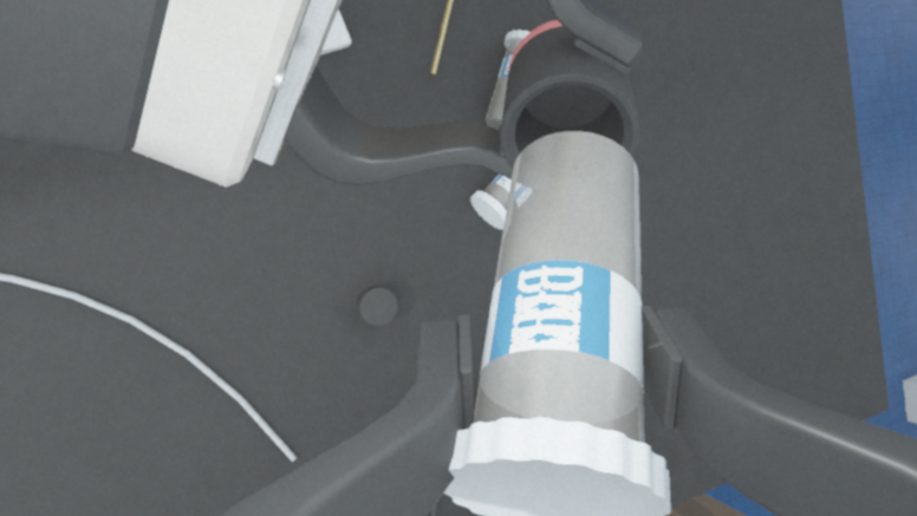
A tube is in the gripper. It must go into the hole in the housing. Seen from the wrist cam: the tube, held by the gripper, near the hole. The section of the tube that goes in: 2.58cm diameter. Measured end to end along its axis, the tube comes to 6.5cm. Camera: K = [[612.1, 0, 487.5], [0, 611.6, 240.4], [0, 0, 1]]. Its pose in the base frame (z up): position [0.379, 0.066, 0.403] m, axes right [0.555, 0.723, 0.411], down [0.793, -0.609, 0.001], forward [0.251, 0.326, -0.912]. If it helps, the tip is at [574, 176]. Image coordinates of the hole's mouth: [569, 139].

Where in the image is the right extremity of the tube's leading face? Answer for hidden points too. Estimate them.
[631, 176]
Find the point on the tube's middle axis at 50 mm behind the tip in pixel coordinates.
[559, 399]
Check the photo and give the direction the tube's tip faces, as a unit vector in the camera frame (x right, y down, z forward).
[0.14, -0.77, 0.62]
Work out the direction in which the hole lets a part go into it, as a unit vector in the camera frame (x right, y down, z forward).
[0.08, -0.65, 0.76]
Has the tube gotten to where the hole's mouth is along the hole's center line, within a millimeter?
No
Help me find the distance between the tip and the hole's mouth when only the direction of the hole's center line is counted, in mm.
26.6 mm
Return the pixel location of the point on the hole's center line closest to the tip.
[571, 203]
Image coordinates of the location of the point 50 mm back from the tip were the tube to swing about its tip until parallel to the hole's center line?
[582, 369]
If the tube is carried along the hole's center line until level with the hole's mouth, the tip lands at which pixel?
[572, 113]
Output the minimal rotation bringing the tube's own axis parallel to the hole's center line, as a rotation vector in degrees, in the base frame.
[-9, -6, -3]
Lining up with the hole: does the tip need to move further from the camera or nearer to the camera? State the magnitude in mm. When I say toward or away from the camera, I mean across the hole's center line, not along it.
Further, 7.1 mm
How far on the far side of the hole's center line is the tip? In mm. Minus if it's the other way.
-7.1
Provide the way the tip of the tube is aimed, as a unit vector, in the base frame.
[-0.38, 0.77, -0.51]
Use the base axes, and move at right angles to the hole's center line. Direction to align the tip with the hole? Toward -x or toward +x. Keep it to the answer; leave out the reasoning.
+x
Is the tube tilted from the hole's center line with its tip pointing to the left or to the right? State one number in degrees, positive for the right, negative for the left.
4
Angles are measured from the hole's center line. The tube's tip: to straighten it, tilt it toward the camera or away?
Away, by 10°.
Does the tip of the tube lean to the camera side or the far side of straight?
It leans to the camera side, by 10°.
